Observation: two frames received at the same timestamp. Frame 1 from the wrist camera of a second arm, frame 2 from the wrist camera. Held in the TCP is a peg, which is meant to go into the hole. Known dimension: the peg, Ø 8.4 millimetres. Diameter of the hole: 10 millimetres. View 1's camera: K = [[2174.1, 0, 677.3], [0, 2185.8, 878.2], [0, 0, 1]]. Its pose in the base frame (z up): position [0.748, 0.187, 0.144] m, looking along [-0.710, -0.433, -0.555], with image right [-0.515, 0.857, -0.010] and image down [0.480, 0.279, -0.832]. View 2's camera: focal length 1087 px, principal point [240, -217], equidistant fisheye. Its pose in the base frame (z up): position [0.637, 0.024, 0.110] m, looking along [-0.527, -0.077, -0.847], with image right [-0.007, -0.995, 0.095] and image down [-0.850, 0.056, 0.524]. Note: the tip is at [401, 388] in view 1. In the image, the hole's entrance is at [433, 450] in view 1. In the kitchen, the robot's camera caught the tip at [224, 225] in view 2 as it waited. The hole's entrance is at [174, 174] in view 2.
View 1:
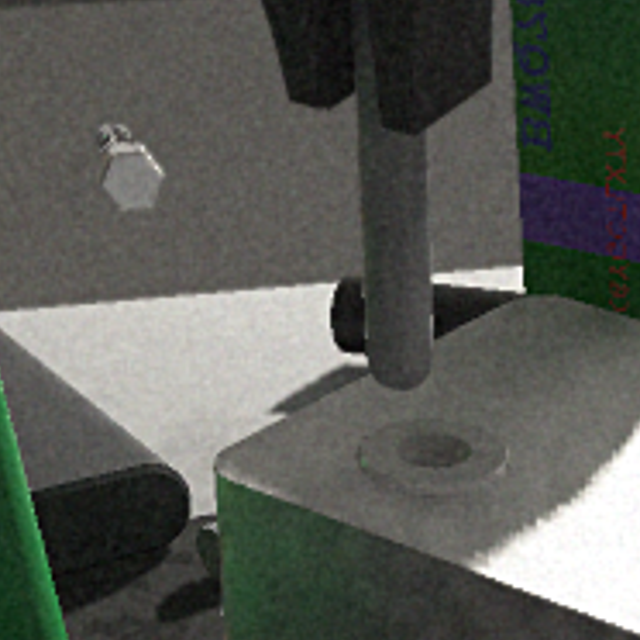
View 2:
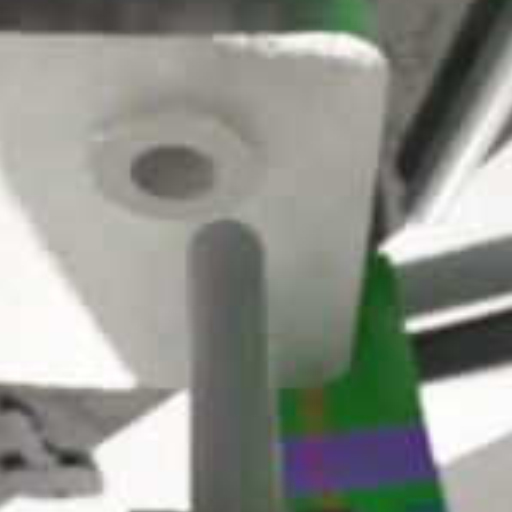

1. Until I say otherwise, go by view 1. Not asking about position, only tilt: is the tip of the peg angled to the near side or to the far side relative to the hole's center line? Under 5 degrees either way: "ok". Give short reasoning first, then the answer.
If it were straight, the peg would be seen about 66° from end-on
It's seen about 68° from end-on
Its back end leans 68 - 66 = 2° to the far side, so its tip points to the near side
So: ok
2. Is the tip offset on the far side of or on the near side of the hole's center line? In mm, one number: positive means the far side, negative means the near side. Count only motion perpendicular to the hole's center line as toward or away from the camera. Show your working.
View 1: tip at [401, 388], hole at [433, 450]
View 2: tip at [224, 225], hole at [174, 174]
Let g be the gap along the axis, d the offset away from view 1's camera, and s the offset to the right in view 1
s ≈ -4.1 mm
In view 1 it looks 7.6 mm out along the axis: 0.9 g + 0.43 d = 7.6
In view 2 it looks 5.5 mm across the axis (right is positive): 0.66 d - 0.75 s = 5.5
Solving: g = 6.7 mm, d = 3.7 mm
So: 3.7
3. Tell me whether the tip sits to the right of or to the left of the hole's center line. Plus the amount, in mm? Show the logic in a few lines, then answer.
Tip at [401, 388], hole at [433, 450]
Gap along the axis ≈ 6.6 mm
Pushed straight in, it lands at [401, 436]
Its miss has a component of 32.3 px left
Scale that way ≈ 7.86 px/mm
Offset = 32.3 / 7.86 = 4.1 mm
So: left, 4.1 mm
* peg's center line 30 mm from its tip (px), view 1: [393, 148]
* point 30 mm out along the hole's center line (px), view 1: [434, 218]
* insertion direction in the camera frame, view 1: [-0.07, 0.80, 0.59]
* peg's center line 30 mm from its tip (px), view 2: [234, 486]
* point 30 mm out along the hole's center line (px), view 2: [162, 419]
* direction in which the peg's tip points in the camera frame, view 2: [-0.04, -0.53, 0.85]
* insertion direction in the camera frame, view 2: [0.00, -0.53, 0.85]
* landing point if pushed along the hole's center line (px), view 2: [225, 177]
